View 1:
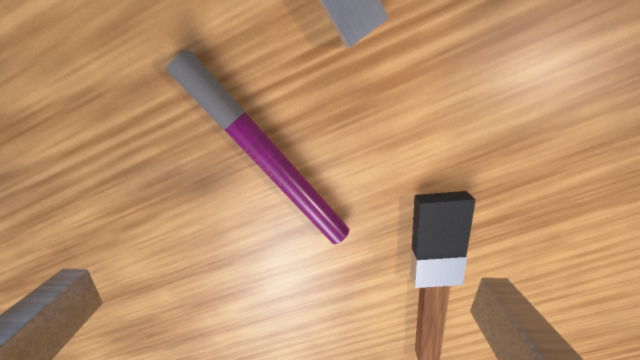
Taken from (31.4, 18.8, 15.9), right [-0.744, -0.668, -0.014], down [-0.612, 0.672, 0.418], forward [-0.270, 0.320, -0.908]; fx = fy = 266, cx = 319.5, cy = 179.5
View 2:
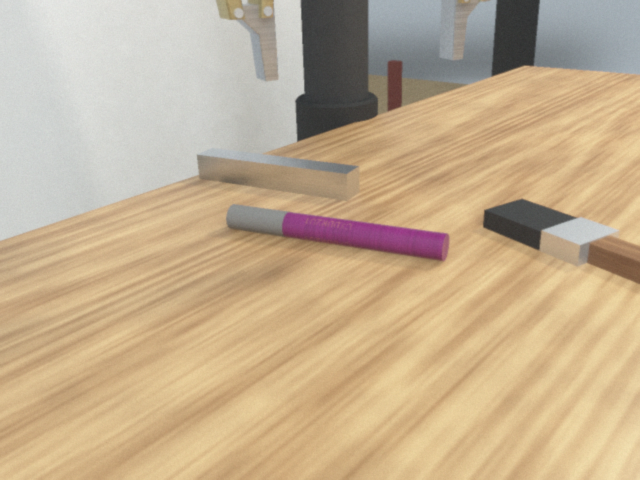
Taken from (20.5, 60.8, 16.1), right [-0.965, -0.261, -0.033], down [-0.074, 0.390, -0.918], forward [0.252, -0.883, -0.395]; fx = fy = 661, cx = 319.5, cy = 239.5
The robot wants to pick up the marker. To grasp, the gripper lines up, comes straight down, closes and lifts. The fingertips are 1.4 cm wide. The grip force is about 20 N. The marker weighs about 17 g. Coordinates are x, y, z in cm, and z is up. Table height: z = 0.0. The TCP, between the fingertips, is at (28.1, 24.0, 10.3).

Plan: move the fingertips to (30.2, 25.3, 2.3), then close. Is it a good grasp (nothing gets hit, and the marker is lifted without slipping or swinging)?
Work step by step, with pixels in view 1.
Open fingertips: (163, 166) and (359, 170)
Their height above the table: 2.3 cm
Way in: clear.
Between the pads: nothing. They close 0.7 cm short of it.
Answer: No.
